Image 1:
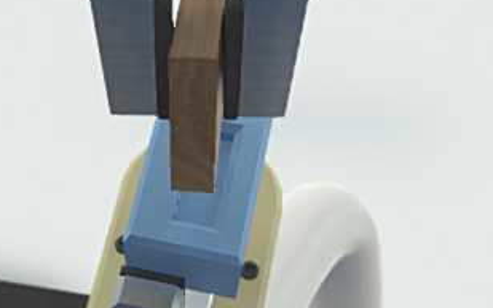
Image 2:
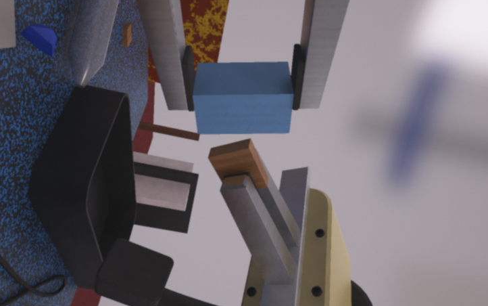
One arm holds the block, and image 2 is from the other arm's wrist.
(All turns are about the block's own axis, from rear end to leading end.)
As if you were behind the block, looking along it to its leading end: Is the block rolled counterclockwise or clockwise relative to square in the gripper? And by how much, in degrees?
clockwise, 4°
